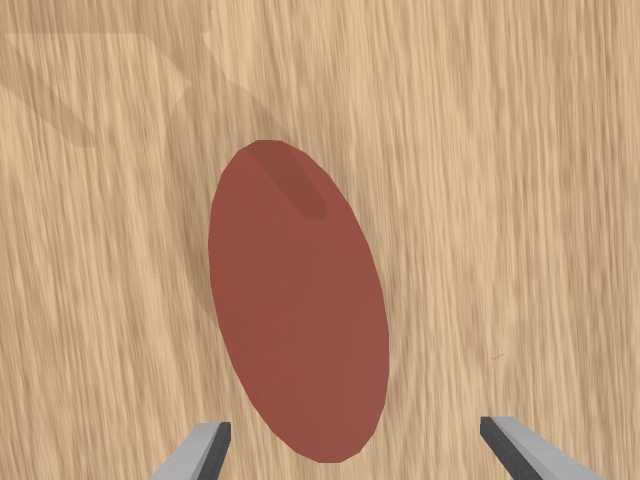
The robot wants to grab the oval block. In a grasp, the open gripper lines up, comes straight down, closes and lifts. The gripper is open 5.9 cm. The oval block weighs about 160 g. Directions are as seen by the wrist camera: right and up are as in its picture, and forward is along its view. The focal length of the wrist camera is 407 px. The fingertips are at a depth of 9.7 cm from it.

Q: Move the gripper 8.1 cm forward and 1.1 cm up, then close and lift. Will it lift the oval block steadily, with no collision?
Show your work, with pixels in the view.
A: Open fingertips: [272, 316] and [407, 314]
Their height above the table: 0.2 cm
Way in: a finger hits the oval block at [263, 333].
Answer: No.

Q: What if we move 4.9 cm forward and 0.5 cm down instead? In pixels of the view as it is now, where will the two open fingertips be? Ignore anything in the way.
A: [261, 380] and [425, 377]

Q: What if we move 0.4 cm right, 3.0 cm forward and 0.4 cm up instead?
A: [265, 371] and [455, 367]

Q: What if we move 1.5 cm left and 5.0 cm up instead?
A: [169, 217] and [418, 214]

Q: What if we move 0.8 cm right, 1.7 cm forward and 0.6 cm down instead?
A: [273, 423] and [485, 418]

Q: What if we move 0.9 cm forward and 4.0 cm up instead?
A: [238, 260] and [466, 257]

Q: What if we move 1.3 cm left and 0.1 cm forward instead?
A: [176, 427] and [421, 422]
